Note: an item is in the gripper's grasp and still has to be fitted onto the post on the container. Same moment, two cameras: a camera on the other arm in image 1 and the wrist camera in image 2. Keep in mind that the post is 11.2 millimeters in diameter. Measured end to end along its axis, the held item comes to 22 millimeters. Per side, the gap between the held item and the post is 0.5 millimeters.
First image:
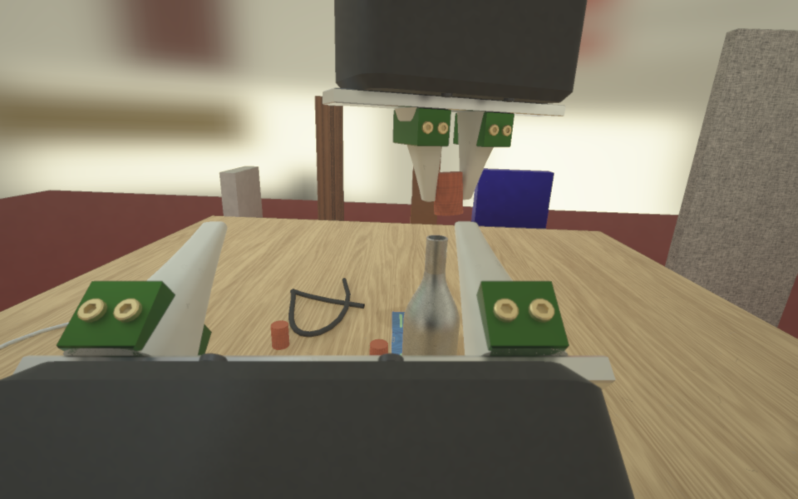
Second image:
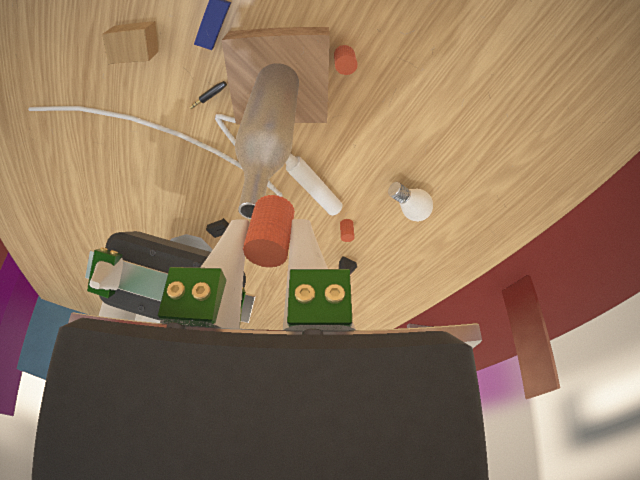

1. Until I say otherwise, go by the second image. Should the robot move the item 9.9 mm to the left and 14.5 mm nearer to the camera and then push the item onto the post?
Not yet. That move goes the wrong way. Tilt the item's tail end 5° to the right and 4° further from the camera, pivoting on its leading end. Move the item 9.9 mm to the left and 14.5 mm further from the camera. Then push it straight on.
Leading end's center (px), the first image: [448, 213]
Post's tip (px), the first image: [437, 237]
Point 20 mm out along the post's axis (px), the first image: [439, 199]
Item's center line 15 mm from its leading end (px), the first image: [447, 185]
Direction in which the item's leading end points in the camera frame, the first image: [0.06, 0.97, 0.24]
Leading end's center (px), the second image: [274, 210]
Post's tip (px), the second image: [250, 211]
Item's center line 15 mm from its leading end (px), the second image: [268, 238]
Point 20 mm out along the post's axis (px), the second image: [244, 248]
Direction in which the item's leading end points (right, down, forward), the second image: [0.06, -0.75, 0.66]
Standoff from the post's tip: 9.6 mm
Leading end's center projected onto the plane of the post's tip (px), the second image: [276, 192]
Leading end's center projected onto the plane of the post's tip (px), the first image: [447, 230]

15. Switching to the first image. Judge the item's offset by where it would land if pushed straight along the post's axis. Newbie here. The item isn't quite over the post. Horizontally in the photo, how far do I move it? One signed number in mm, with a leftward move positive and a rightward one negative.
+5.1 mm

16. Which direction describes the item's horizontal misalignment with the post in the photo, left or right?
Right
